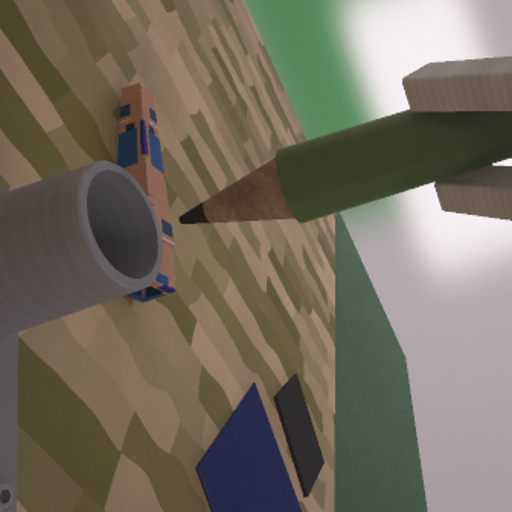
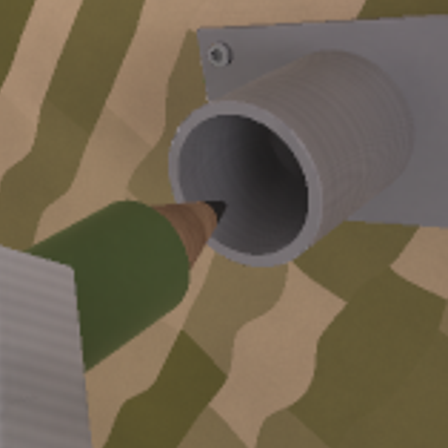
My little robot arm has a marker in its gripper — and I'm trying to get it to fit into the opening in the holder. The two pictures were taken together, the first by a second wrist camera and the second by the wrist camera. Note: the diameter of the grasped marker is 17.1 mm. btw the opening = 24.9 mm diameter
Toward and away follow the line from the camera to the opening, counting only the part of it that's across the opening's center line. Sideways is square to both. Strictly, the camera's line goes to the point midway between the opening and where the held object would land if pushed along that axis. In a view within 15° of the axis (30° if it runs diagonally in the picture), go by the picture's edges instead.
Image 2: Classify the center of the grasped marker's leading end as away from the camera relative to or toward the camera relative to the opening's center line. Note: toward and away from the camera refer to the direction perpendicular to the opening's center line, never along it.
toward

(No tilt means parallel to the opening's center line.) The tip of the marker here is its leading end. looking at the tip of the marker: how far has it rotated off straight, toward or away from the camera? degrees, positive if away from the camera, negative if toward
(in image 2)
+2°

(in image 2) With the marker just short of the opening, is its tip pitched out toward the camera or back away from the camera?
Back away from the camera
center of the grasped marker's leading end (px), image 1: (180,220)
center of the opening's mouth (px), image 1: (125,223)
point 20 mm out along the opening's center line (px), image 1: (213,194)
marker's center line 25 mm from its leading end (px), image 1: (291,186)
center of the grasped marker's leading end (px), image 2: (221,205)
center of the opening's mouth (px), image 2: (240,184)
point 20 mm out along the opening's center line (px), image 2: (178,223)
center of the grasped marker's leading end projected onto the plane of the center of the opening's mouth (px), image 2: (257,182)
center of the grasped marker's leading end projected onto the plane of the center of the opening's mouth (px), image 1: (128,238)
